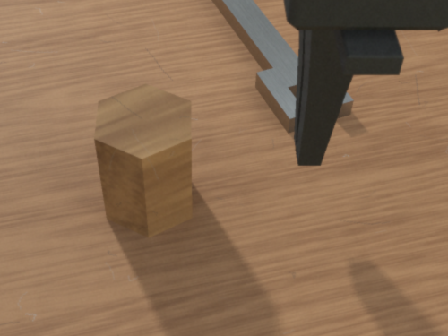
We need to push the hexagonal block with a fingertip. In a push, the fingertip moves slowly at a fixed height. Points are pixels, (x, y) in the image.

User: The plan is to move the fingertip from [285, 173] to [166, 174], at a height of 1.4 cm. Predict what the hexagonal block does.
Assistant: It slides along with almost no turn.
